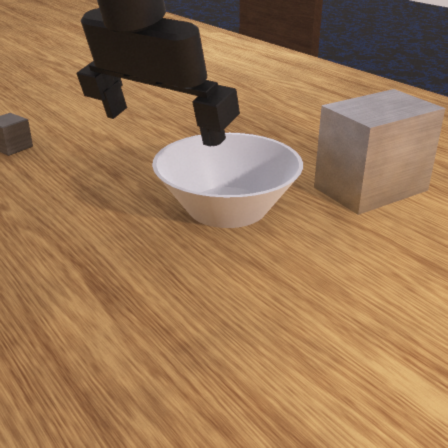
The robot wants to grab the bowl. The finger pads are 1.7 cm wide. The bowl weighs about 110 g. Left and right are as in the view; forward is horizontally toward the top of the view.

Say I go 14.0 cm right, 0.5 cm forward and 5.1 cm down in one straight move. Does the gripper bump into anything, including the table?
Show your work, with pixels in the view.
Path of the gripper's tip: (163, 125) to (318, 175)
Height above the table: 7.3 cm to 2.2 cm
After 7.5 cm, a finger hits the bowl at (296, 173).
Answer: Yes.
